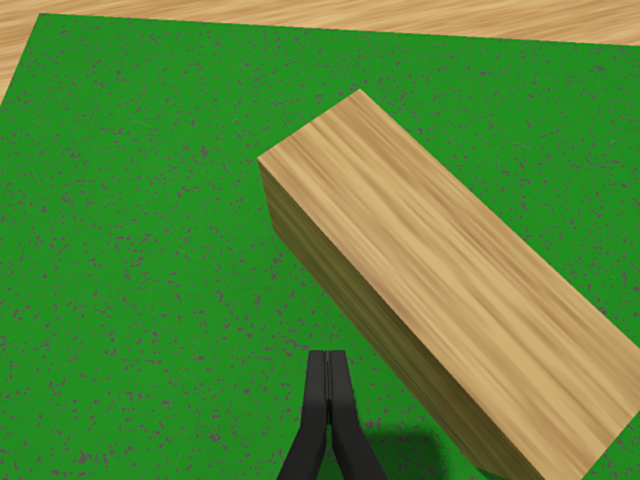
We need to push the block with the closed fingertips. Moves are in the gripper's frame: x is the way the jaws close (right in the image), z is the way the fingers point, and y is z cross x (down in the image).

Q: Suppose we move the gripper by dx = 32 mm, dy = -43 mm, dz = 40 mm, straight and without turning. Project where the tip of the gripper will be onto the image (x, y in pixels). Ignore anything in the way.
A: (424, 171)

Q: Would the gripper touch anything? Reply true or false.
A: true
